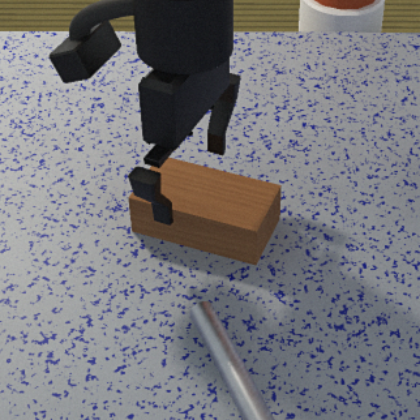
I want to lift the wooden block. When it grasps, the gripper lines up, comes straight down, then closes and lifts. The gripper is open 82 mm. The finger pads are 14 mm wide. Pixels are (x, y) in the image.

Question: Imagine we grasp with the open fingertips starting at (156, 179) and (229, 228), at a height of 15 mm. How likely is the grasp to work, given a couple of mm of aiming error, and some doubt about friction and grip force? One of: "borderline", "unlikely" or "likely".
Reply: unlikely
